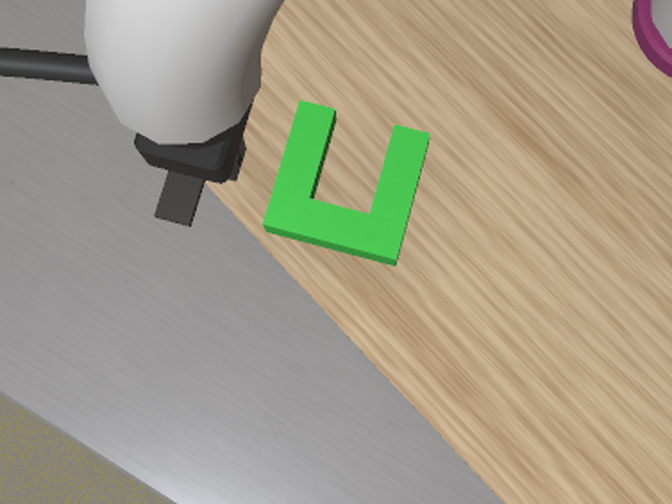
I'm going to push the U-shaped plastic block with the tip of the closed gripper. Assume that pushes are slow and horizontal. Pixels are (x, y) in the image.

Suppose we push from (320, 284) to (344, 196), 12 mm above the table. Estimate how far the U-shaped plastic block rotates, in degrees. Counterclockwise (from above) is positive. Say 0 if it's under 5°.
0

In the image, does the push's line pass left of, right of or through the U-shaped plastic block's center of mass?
Through it

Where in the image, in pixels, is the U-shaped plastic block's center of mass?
(345, 191)

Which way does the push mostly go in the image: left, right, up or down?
up
